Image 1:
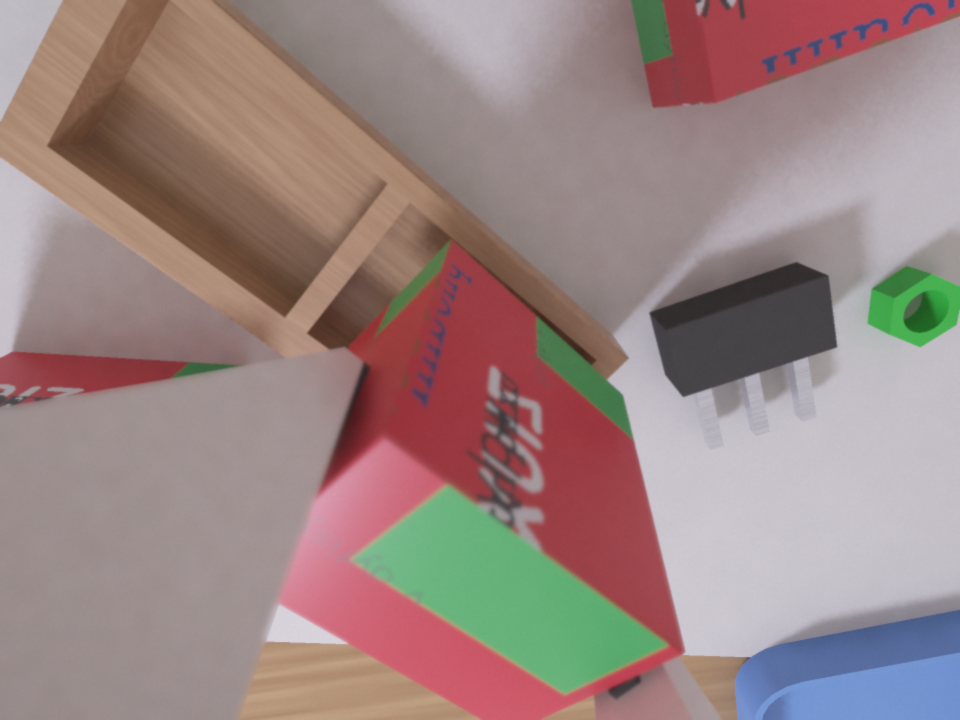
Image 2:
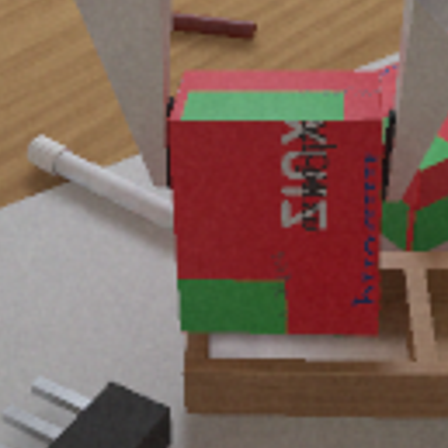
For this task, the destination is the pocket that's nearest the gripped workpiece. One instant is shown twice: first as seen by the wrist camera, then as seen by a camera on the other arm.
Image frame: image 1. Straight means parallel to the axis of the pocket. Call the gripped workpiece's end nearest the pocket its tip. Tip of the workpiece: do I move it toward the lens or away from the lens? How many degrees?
Away from the lens, 9°
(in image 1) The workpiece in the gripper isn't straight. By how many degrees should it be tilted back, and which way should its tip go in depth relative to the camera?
9°, tip away from the camera
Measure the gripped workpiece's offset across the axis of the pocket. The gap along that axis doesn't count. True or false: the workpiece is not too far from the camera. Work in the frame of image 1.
False
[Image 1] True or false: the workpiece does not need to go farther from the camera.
True
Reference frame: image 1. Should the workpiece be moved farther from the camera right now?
No
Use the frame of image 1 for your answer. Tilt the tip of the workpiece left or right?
Left
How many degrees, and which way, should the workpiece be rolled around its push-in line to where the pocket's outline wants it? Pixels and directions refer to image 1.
3° counterclockwise.
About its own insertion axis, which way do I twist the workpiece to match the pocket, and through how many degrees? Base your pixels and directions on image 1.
Counterclockwise, through 3 degrees.
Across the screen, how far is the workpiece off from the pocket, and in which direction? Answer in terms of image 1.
7 mm to the right
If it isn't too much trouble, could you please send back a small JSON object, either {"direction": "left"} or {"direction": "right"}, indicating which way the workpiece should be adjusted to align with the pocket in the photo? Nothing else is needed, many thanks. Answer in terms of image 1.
{"direction": "left"}
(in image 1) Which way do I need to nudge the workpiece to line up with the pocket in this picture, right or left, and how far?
Left, 7 mm
